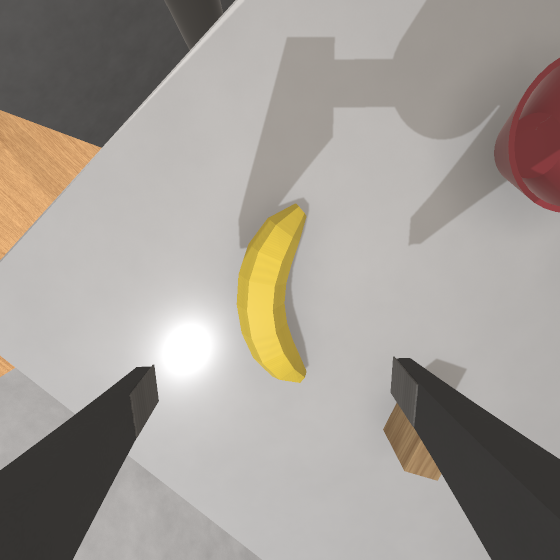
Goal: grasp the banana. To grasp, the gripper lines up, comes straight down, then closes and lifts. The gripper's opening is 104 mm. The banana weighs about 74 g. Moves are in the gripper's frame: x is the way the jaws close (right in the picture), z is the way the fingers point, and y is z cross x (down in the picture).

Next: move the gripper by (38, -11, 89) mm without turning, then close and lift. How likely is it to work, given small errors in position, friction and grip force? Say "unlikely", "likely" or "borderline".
unlikely
